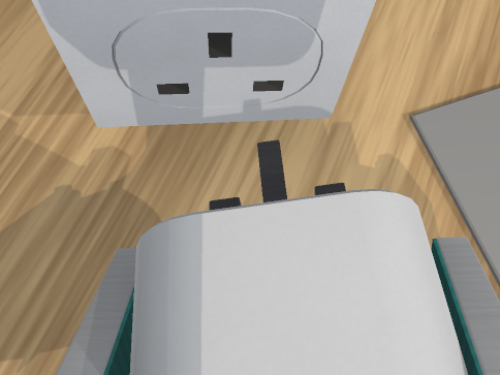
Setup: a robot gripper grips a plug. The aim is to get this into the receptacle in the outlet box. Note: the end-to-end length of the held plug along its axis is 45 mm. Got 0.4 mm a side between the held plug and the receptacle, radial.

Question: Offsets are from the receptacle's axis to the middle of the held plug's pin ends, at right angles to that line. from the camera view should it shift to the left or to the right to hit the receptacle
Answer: to the left
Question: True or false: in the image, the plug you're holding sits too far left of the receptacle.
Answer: False
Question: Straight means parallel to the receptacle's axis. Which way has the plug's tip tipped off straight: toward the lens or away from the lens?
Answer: Away from the lens, by 10°.
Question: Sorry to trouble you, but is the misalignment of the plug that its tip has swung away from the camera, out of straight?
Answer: Yes
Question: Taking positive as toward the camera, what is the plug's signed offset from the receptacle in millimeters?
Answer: +0.8 mm
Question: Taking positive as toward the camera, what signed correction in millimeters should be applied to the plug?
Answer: -0.8 mm
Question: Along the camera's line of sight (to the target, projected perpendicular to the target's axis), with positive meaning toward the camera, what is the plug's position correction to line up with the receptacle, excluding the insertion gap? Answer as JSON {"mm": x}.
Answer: {"mm": -0.8}
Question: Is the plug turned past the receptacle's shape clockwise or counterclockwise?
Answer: counterclockwise
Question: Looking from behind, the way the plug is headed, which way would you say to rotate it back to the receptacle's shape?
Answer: Clockwise.
